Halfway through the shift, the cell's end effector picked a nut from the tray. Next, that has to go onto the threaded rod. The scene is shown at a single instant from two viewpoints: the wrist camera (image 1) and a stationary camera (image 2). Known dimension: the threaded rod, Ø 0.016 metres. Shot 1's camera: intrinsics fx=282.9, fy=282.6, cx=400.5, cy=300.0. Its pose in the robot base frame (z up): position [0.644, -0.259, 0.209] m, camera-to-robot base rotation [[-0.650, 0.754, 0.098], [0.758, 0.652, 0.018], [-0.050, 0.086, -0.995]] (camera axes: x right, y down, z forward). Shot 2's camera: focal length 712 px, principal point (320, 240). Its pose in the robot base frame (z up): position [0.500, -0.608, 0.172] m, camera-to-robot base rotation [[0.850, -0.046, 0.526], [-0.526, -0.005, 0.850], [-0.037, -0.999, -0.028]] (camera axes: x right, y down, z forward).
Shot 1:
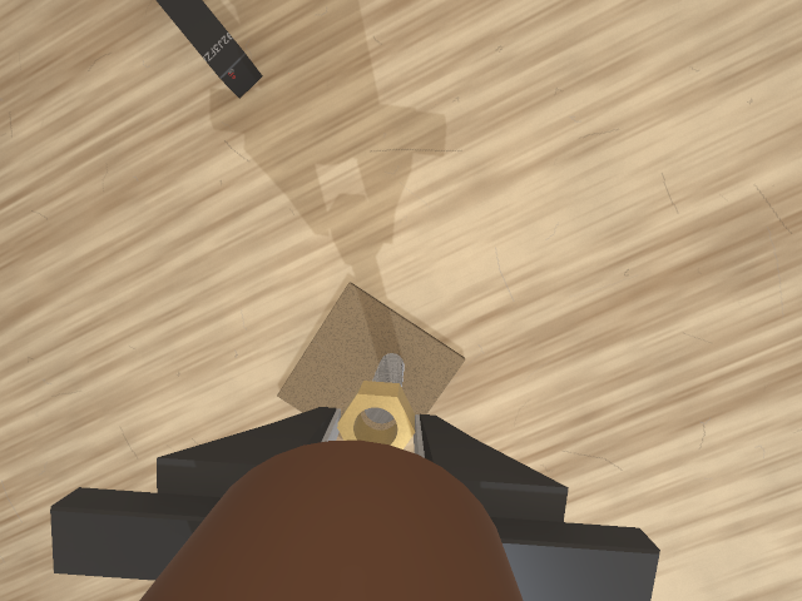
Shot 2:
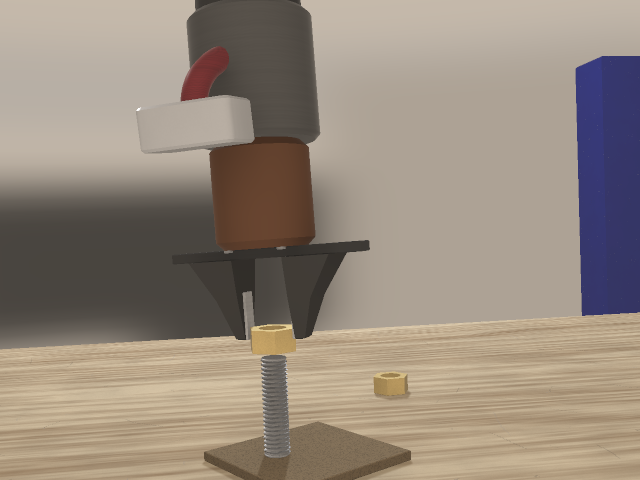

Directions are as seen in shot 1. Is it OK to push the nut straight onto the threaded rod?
Yes. It's lined up and straight, so push it straight on.
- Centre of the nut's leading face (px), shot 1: (380, 411)
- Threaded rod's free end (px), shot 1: (381, 407)
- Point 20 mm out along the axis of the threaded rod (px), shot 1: (374, 432)
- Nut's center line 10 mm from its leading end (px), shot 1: (376, 423)
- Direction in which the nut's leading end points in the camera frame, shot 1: [0.05, -0.09, 1.00]
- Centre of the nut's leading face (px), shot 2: (273, 350)
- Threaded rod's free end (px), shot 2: (273, 357)
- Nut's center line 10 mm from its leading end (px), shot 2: (272, 333)
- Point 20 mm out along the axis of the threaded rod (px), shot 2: (272, 323)
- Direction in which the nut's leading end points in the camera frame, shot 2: [0.04, 1.00, 0.03]
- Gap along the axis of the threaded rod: 4.0 mm
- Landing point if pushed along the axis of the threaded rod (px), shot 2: (273, 357)
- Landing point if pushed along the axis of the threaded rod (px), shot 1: (381, 406)

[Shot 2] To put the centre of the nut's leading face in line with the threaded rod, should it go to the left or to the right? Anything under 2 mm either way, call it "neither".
neither
